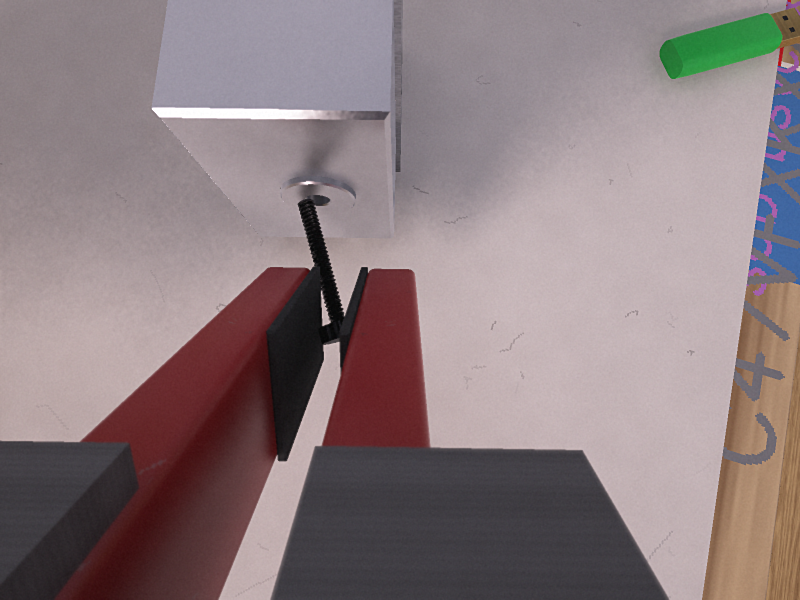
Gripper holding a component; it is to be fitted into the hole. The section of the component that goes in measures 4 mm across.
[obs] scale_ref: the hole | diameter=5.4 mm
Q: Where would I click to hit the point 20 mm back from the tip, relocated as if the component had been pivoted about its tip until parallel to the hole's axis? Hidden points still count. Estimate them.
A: (300, 284)

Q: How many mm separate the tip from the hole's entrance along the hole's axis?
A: 0.7 mm

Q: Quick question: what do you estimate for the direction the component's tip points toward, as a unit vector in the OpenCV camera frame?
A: [-0.28, -0.95, 0.14]

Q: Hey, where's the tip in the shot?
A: (305, 202)

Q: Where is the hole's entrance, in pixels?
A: (318, 200)

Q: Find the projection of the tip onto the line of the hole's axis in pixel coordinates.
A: (318, 203)

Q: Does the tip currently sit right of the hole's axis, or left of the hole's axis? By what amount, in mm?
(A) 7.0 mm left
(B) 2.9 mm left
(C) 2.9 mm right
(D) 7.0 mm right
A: B

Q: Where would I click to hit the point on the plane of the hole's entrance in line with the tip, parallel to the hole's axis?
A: (305, 199)

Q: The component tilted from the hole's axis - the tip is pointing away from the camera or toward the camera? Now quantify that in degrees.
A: Toward, 1°

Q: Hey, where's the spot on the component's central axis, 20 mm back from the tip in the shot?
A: (327, 282)

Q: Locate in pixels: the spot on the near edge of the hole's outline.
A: (318, 195)

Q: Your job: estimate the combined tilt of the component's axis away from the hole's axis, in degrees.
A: 18°
